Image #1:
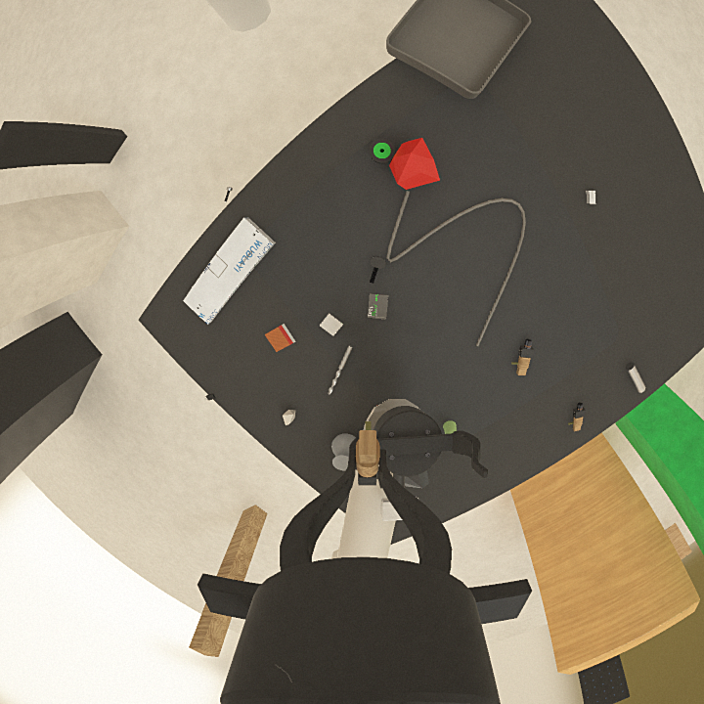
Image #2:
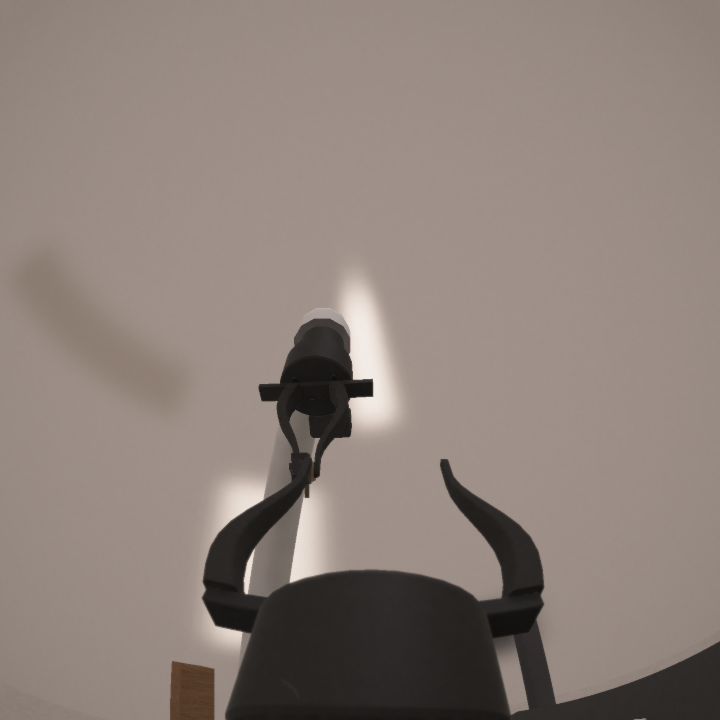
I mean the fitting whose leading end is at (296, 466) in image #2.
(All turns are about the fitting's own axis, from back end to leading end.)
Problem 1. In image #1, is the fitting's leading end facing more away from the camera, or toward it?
away

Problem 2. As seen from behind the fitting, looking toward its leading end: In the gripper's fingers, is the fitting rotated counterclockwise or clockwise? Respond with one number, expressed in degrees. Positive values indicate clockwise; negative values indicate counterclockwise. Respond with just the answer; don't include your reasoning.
0
